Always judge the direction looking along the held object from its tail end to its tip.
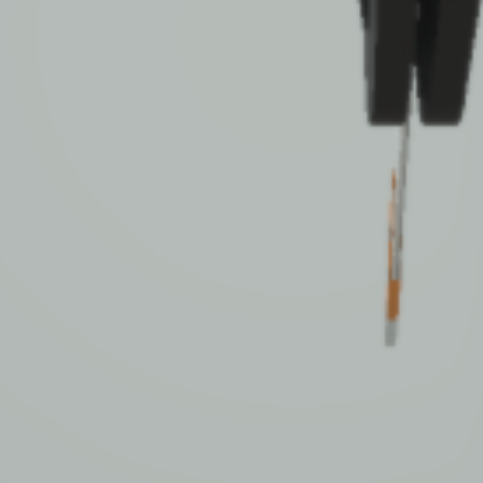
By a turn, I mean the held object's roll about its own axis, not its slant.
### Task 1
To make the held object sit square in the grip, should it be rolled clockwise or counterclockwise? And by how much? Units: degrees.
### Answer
4° counterclockwise
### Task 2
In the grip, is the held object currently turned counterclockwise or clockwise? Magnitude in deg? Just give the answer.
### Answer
4° clockwise
